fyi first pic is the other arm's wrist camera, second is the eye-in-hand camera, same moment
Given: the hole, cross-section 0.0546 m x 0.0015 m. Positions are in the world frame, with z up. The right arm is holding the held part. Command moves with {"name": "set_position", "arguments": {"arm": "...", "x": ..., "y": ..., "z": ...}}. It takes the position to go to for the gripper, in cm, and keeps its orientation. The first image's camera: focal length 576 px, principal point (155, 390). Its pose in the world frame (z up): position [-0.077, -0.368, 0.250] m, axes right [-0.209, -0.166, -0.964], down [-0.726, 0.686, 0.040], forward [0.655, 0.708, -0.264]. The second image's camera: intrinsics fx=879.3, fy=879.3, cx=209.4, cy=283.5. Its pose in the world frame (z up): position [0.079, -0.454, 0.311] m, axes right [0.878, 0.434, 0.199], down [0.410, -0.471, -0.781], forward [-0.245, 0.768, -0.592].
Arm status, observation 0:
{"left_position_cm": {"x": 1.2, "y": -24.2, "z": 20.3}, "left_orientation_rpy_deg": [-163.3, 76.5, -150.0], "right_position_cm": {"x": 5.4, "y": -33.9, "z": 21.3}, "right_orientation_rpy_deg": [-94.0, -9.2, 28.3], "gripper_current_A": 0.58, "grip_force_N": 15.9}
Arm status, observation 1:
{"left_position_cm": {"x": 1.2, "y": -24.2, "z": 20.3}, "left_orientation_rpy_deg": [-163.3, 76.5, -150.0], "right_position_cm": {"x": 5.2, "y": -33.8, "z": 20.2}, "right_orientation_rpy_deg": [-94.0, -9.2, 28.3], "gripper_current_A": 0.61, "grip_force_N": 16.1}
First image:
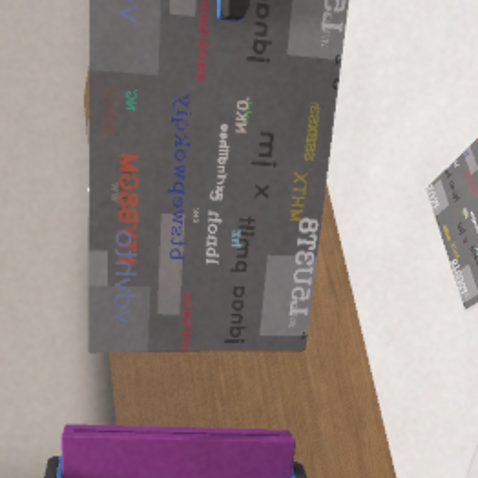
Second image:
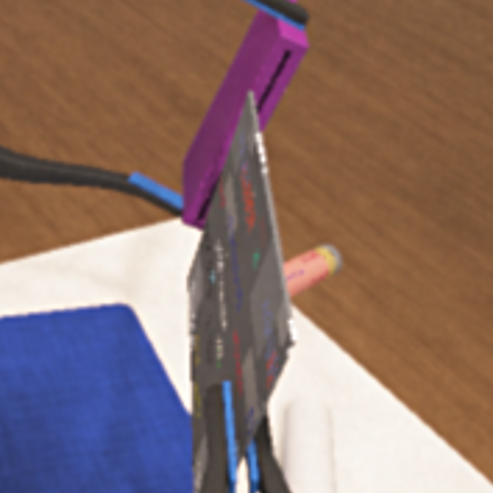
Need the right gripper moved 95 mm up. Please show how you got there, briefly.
Now at {"x": 5.2, "y": -33.8, "z": 20.2}
Move by {"x": 0.0, "y": 0.0, "z": 9.5}
x: 5.2 + 0.0 = 5.2
y: -33.8 + 0.0 = -33.8
z: 20.2 + 9.5 = 29.7
Answer: {"name": "set_position", "arguments": {"arm": "right", "x": 5.2, "y": -33.8, "z": 29.7}}
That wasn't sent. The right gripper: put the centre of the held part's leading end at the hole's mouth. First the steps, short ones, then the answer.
Now at {"x": 5.2, "y": -33.8, "z": 20.2}
Move by {"x": -0.5, "y": 2.4, "z": 0.2}
x: 5.2 - 0.5 = 4.7
y: -33.8 + 2.4 = -31.4
z: 20.2 + 0.2 = 20.4
Answer: {"name": "set_position", "arguments": {"arm": "right", "x": 4.7, "y": -31.4, "z": 20.4}}
